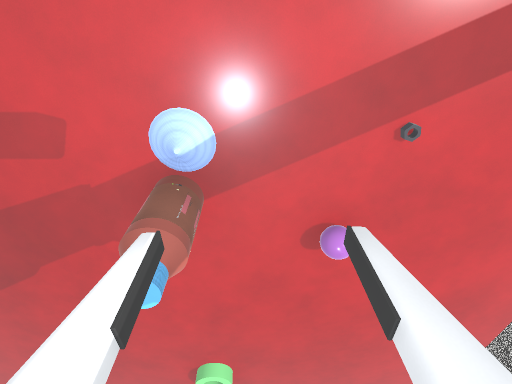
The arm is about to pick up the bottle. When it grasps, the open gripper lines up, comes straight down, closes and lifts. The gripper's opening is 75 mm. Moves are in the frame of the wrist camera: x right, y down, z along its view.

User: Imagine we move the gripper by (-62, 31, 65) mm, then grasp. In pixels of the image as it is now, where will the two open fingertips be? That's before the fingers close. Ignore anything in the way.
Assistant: (103, 269) and (218, 266)

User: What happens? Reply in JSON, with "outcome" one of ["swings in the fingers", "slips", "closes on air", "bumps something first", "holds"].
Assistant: {"outcome": "holds"}

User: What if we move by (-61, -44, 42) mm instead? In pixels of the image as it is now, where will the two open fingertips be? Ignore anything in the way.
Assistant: (81, 149) and (213, 145)

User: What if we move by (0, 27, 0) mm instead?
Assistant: (162, 305) and (345, 299)

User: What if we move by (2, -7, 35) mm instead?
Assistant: (189, 215) and (327, 211)

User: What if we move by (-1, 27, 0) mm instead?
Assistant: (158, 305) and (341, 299)

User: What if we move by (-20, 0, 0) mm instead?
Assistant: (113, 239) and (296, 234)

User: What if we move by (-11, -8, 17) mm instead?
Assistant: (151, 216) and (309, 212)

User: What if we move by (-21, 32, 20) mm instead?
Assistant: (134, 297) and (288, 292)
